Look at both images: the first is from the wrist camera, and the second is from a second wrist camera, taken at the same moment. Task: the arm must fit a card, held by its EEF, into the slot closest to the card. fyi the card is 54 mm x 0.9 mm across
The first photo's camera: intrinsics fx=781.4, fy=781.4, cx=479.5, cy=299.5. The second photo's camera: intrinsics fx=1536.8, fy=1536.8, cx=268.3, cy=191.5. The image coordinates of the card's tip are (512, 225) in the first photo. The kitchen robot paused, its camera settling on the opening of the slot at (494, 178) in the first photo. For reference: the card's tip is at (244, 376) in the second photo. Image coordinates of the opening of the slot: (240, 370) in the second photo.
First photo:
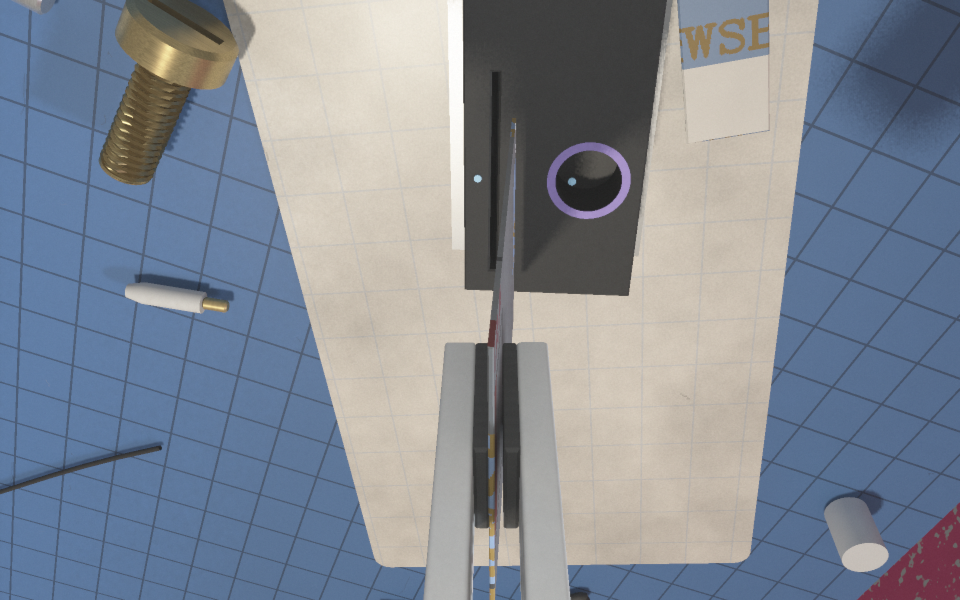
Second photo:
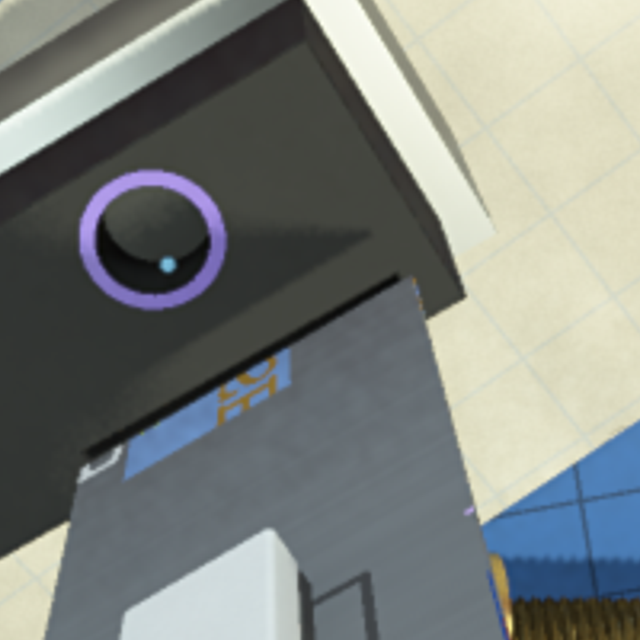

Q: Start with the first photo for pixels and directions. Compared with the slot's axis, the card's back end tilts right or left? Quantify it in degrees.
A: 0°

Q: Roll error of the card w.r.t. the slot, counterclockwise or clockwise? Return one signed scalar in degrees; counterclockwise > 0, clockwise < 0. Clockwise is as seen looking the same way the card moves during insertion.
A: 1

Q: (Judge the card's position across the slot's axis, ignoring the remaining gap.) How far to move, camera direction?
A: 3.9 mm toward the camera.

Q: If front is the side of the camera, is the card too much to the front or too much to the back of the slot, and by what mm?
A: Too much to the back, 3.9 mm.
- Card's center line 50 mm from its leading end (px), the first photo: (502, 348)
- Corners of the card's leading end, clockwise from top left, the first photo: (512, 123), (516, 123), (513, 313), (510, 312)
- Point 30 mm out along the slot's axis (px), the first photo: (487, 234)
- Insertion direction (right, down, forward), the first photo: [0.07, -0.55, 0.83]
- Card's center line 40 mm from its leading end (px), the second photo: (242, 528)
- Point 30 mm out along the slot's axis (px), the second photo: (238, 466)
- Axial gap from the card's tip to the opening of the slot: 17.0 mm
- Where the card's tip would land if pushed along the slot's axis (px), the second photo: (245, 327)
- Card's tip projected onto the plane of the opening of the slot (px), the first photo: (515, 194)

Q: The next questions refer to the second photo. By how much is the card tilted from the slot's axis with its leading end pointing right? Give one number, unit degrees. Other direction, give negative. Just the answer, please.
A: 0

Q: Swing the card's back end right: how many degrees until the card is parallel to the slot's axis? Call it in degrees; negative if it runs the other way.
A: 0

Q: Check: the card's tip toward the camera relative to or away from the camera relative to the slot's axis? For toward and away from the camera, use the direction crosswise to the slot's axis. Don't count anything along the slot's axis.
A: Toward
